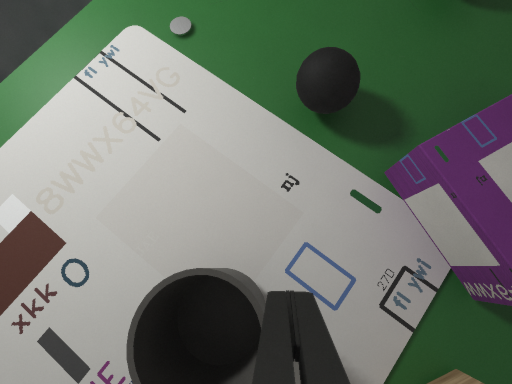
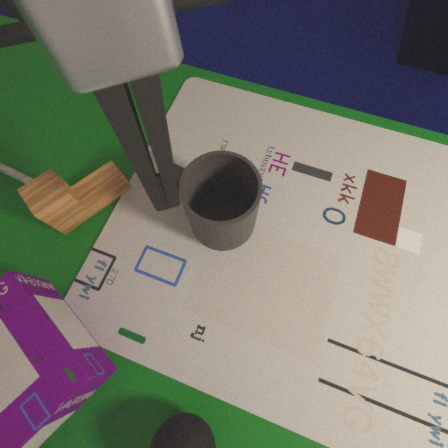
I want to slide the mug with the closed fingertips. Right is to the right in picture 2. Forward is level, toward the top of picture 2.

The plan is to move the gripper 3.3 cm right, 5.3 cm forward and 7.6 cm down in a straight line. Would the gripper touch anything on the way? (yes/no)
yes
